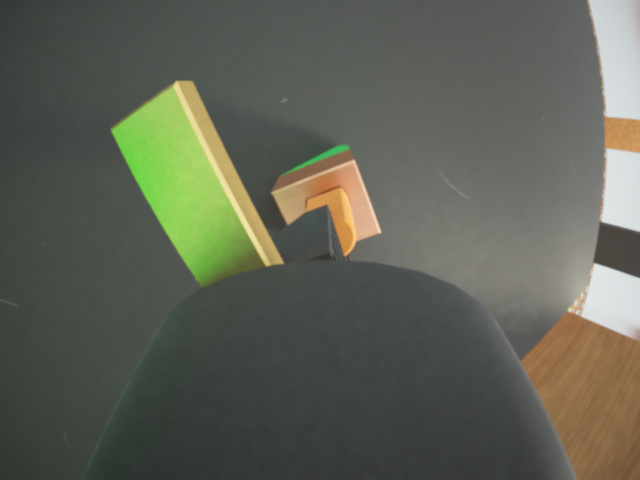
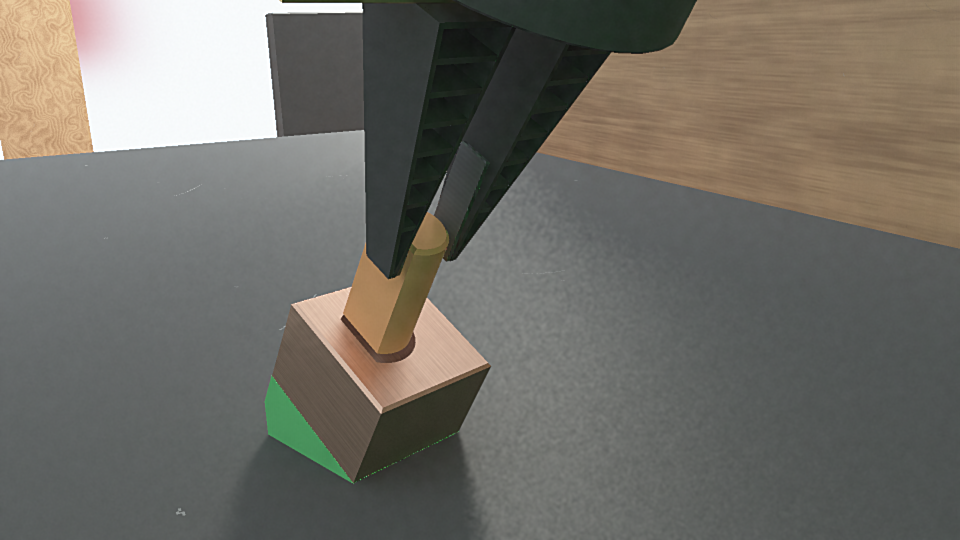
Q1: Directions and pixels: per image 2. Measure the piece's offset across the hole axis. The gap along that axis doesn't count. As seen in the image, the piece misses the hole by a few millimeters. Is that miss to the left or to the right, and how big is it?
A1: To the left, 1.1 mm

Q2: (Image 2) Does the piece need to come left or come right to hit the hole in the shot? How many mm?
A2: Right, 1.1 mm
